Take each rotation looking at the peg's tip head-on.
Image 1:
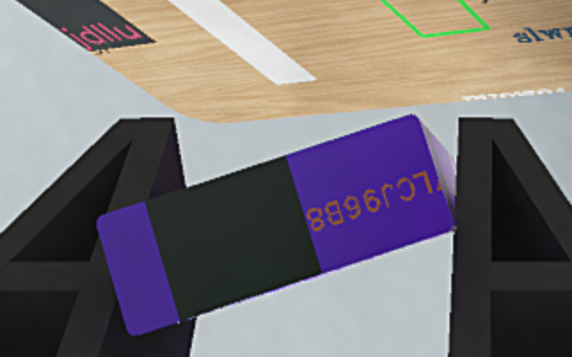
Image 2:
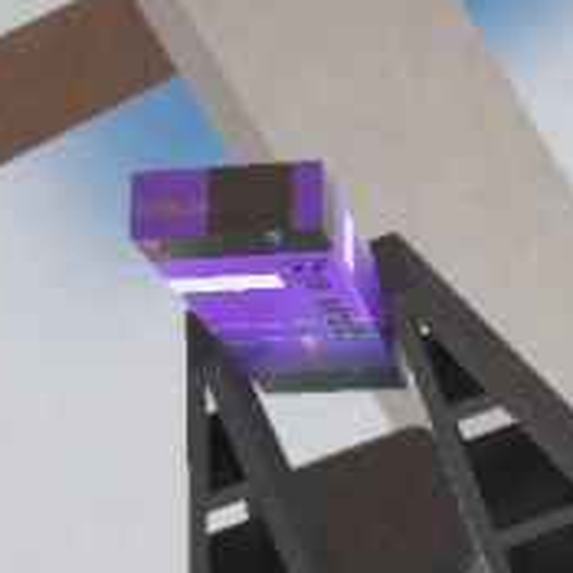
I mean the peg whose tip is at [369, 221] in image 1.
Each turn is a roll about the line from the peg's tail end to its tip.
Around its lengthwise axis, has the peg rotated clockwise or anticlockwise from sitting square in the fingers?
Clockwise

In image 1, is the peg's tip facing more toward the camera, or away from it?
Away
